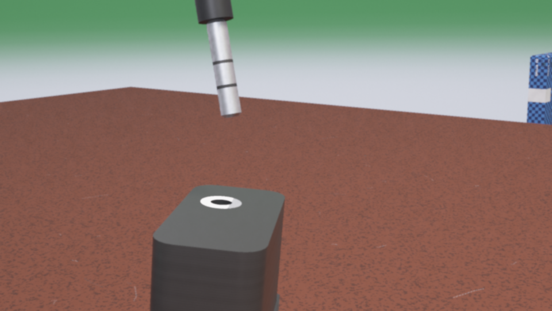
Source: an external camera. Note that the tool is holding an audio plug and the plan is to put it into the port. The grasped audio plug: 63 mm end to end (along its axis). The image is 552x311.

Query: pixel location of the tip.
[231, 116]

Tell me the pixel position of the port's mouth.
[221, 202]

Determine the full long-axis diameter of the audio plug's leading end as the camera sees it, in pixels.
14

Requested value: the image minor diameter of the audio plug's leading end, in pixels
0

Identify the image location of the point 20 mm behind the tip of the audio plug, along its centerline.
[221, 52]

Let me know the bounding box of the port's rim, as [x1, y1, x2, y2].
[210, 199, 232, 205]

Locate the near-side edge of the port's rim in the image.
[220, 205]

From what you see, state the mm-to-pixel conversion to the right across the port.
3.1

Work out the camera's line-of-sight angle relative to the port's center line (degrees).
74

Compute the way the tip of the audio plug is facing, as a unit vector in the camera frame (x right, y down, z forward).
[0.16, 0.99, 0.05]

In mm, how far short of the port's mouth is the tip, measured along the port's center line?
28 mm

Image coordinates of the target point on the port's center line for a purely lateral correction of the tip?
[226, 116]

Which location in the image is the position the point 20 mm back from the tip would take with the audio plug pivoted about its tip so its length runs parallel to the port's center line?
[236, 52]

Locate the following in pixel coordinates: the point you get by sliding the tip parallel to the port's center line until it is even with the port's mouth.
[226, 202]

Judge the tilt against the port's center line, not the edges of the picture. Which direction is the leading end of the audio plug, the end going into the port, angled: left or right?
right

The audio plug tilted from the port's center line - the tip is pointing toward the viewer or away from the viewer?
toward

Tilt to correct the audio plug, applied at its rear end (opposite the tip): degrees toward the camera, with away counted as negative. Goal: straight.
10°
